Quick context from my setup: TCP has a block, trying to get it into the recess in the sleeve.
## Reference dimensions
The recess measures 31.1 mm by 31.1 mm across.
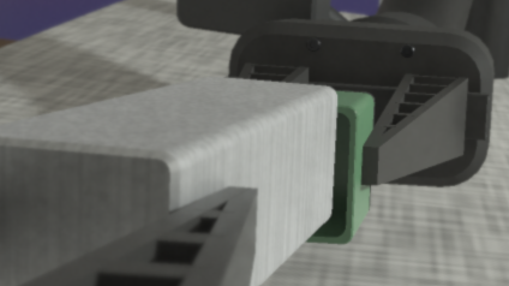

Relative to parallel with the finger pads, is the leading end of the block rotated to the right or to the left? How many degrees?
Right, 5 degrees
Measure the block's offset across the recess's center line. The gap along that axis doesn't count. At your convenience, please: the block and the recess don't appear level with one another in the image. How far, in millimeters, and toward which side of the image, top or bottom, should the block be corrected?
Toward the bottom, 9.1 mm
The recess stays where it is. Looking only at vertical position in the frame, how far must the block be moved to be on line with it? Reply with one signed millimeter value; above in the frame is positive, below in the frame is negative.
-9.1 mm
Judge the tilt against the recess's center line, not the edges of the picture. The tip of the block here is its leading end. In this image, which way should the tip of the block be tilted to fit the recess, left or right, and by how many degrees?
Left, 3 degrees
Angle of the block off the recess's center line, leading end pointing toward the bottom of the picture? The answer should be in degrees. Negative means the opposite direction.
1
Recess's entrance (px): [283, 172]
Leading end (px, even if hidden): [267, 149]
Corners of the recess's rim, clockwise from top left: [220, 104], [350, 113], [345, 238], [217, 230]
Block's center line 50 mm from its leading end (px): [169, 200]
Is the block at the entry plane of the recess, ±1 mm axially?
No
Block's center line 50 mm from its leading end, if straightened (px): [187, 203]
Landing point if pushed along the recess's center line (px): [287, 135]
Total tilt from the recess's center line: 3 degrees
